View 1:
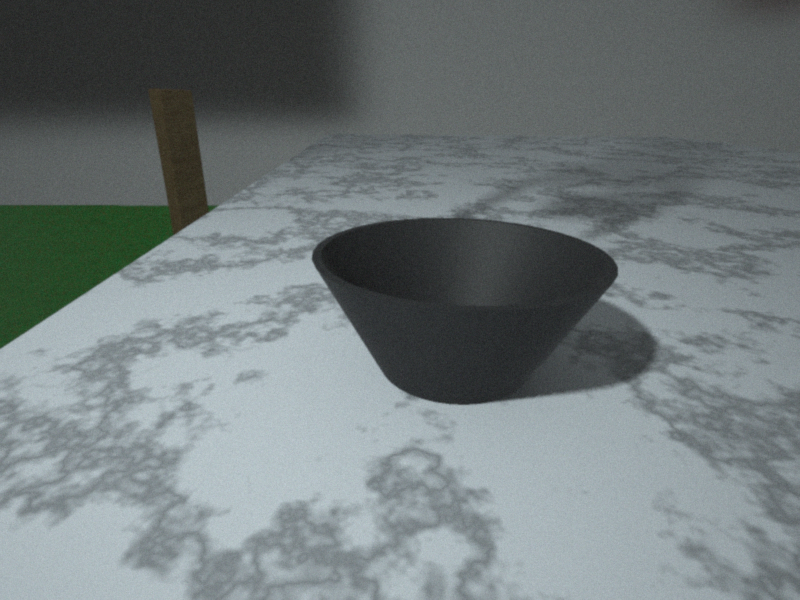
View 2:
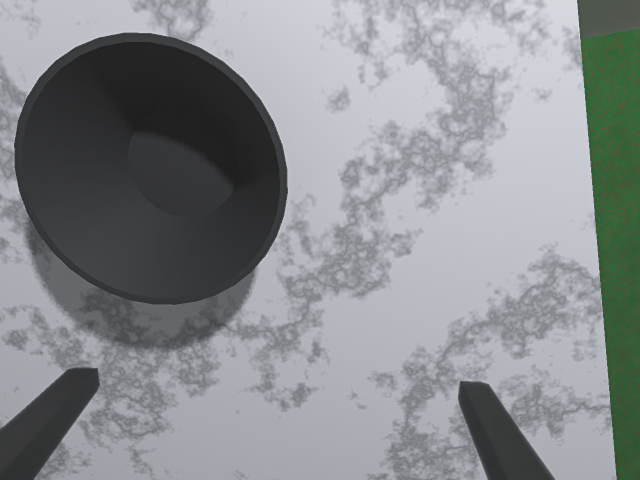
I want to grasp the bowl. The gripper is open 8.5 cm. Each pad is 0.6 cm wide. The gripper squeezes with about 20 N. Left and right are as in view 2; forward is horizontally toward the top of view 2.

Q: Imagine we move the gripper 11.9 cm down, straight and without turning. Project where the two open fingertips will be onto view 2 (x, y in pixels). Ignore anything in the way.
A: [214, 231] and [394, 237]

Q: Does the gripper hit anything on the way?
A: No.

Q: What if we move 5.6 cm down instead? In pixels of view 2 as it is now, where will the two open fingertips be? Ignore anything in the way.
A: [173, 283] and [417, 291]

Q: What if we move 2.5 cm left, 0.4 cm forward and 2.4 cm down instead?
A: [46, 314] and [347, 325]

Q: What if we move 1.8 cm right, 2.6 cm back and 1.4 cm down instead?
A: [197, 429] and [500, 440]
